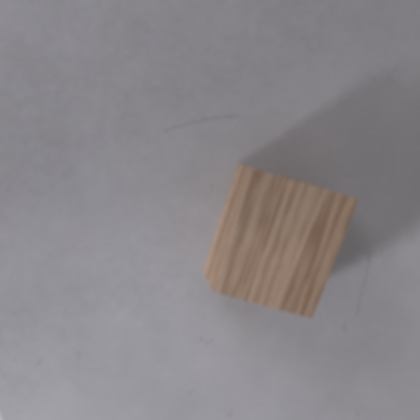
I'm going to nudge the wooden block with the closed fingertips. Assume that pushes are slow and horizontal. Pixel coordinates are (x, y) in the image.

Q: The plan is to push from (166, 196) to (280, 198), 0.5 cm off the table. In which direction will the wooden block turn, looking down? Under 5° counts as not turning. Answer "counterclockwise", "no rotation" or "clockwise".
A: clockwise
